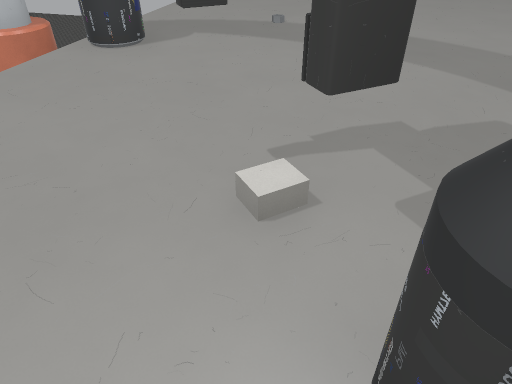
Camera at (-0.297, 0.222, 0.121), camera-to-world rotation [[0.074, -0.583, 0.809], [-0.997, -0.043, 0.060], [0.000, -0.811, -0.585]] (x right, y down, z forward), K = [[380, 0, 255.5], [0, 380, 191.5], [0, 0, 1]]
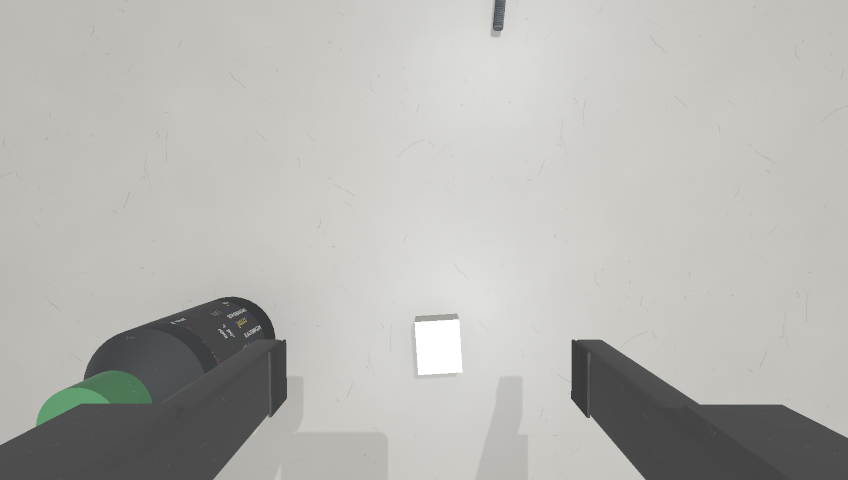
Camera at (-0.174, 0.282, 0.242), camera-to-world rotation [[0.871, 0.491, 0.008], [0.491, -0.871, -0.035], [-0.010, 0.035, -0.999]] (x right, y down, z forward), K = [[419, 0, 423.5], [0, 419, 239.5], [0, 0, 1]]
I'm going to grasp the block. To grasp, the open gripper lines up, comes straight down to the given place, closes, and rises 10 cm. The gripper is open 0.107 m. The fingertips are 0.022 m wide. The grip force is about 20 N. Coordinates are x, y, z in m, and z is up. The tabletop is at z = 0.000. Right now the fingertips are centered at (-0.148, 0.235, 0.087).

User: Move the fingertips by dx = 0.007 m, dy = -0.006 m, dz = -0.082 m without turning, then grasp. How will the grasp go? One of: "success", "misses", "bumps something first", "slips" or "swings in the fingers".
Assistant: success

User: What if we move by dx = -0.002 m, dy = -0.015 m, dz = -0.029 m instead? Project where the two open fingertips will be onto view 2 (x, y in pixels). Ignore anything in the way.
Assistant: (289, 373) and (528, 373)

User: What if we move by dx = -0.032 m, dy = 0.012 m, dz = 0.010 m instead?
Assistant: (212, 305) and (517, 305)

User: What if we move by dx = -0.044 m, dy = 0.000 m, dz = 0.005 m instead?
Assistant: (177, 315) and (471, 315)
